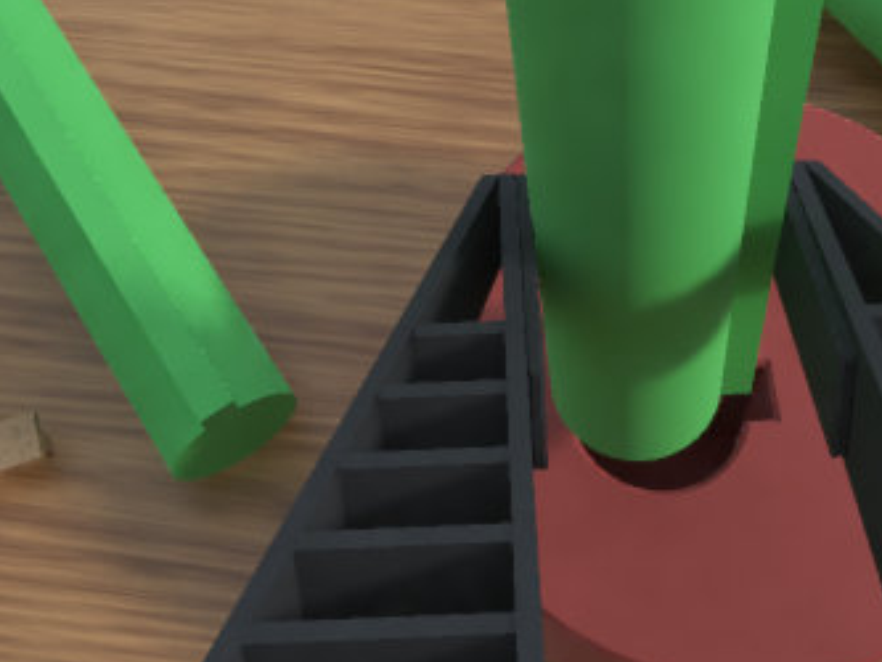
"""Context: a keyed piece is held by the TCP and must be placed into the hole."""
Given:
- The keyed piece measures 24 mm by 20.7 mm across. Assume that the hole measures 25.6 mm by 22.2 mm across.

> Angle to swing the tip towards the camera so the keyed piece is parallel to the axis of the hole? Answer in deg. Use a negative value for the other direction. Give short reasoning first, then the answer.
Tip at x=635, y=378
50 mm back along its center line: x=637, y=169
If it were straight, that would be at x=663, y=214
The difference has a component of 40.3 px further from the camera
At about 9.87 px/mm, that's 40.3 / 9.87 = 4.1 mm
Its rear end leans asin(4.1 / 50) = 5° that way, so its tip points nearer to the camera
=> -5
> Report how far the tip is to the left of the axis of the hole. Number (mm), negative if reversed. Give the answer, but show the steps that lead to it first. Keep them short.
Tip at x=635, y=378, hole at x=657, y=402
Gap along the axis ≈ 9.3 mm
Pushed straight in, it lands at x=631, y=400
Its miss has a component of 25.9 px to the left
Scale that way ≈ 7.92 px/mm
Offset = 25.9 / 7.92 = 3.3 mm
=> 3.3
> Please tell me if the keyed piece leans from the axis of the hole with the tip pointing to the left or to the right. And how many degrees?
4° right
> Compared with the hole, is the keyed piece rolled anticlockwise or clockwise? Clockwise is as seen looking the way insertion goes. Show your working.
Across its tip, its midline runs from x=537, y=384 to x=734, y=372
Matched to the hole, that would run from x=537, y=389 to x=733, y=367
So it's rolled about 3° clockwise
=> Clockwise
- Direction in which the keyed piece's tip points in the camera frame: [0.08, 0.54, 0.84]
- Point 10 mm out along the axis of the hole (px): x=663, y=378
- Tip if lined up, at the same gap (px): x=662, y=380
